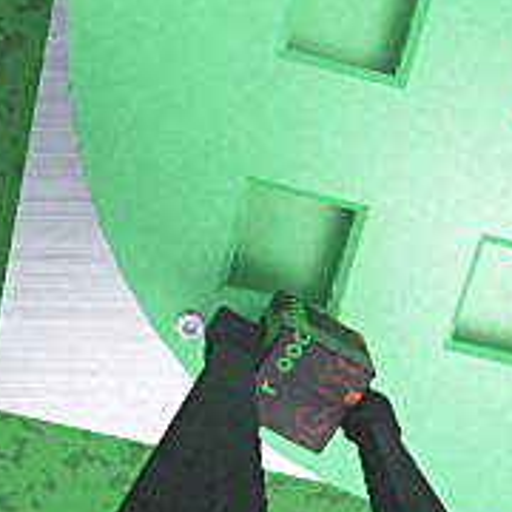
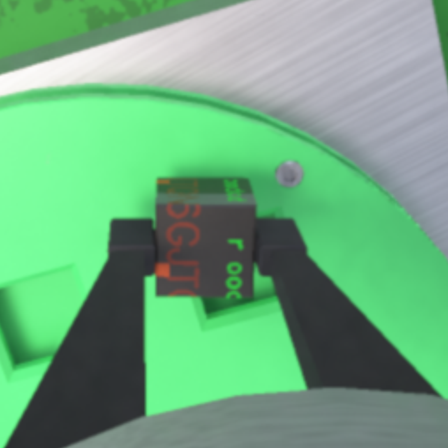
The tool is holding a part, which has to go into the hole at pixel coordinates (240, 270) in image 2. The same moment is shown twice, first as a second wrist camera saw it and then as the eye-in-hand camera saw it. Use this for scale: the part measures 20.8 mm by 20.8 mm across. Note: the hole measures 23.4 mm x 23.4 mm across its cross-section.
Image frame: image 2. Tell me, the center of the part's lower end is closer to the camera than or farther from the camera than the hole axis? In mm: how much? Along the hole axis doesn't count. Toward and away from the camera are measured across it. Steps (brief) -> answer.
Image 2: leading end at (201, 219), hole at (240, 270)
Image 1: leading end at (294, 350), hole at (291, 251)
Let g be the gap along the axis, d the offset away from image 2's camera, and s the offset to the right in image 2
s ≈ -6.4 mm
In image 2 it looks -13.5 mm out along the axis: 0.43 g + 0.9 d + 0.03 s = -13.5
In image 1 it looks 20.6 mm out along the axis: 0.26 g - 0.83 d - 0.49 s = 20.6
Solving: g = 7.9 mm, d = -18.6 mm
Final answer: Closer, 18.6 mm

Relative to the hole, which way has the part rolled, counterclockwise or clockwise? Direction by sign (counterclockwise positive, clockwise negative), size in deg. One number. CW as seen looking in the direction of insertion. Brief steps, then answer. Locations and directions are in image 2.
Across its leading end, its midline runs from (159, 219) to (244, 220)
Matched to the hole, that would run from (160, 230) to (242, 208)
So it's rolled about 17° clockwise
Final answer: -17
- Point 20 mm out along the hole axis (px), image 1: (297, 278)
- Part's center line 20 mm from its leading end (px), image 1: (302, 391)
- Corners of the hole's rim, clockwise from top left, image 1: (251, 186), (358, 212), (328, 314), (225, 289)
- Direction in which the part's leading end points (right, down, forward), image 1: [0.00, -0.36, 0.93]
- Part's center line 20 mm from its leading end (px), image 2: (205, 251)
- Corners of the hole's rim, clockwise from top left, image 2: (182, 241), (275, 215), (297, 299), (207, 323)
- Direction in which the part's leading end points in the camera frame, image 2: [0.04, -0.29, 0.96]
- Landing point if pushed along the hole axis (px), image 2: (199, 207)
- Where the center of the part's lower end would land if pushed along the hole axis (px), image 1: (292, 337)
